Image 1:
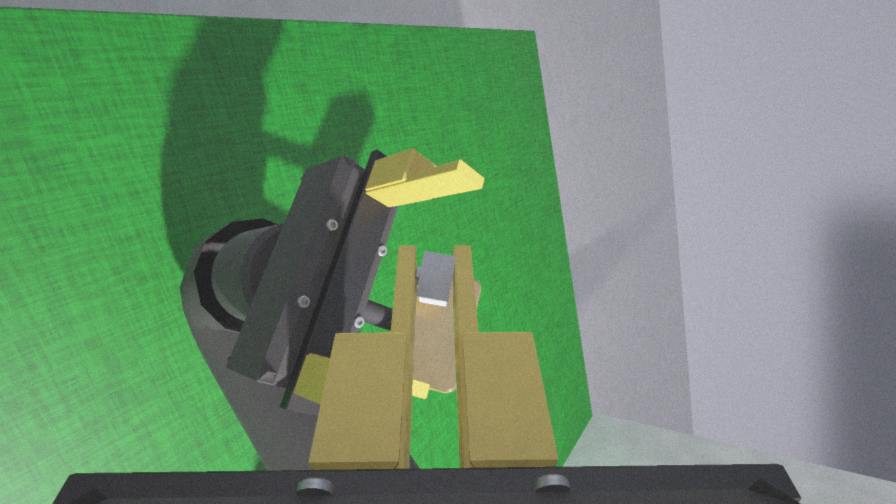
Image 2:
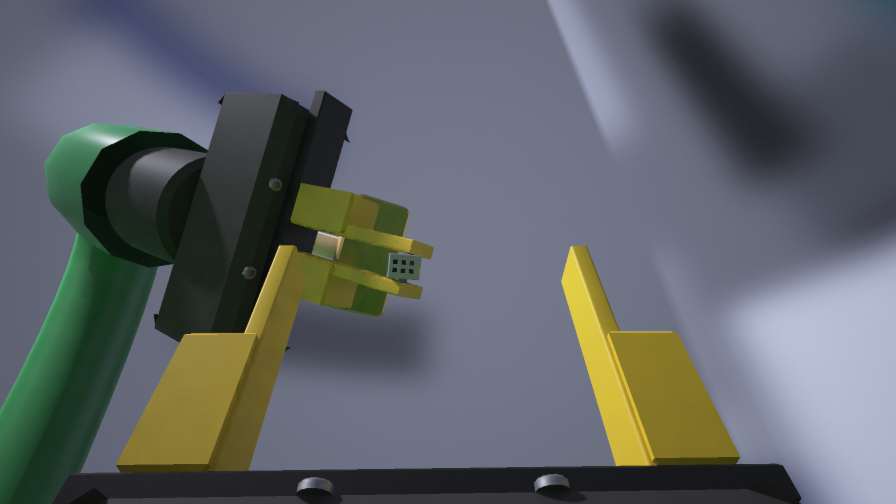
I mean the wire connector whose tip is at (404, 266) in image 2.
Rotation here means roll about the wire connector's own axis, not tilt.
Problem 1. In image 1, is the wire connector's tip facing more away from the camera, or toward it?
Away
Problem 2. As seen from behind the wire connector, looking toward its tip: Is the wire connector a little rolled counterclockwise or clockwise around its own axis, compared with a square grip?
Clockwise
